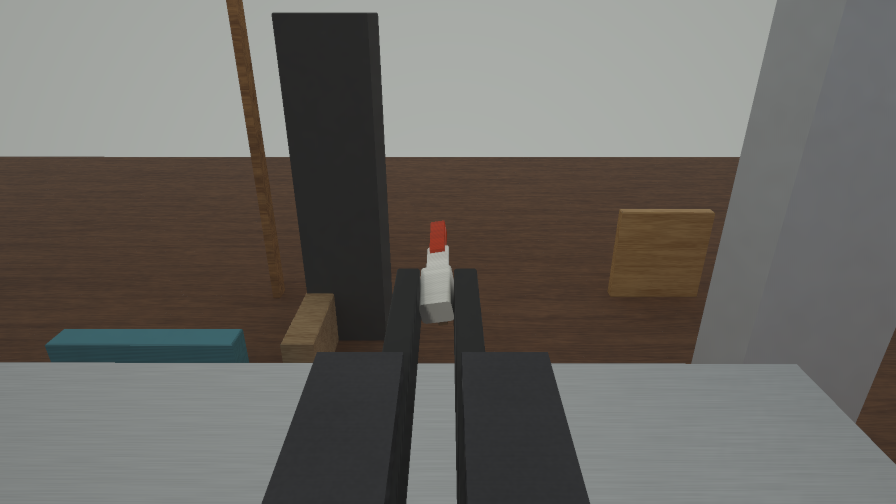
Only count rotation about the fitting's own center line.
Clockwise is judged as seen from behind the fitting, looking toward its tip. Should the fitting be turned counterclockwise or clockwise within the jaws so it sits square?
clockwise

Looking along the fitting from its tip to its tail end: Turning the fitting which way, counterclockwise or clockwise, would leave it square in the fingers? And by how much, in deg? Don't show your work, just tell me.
10° counterclockwise
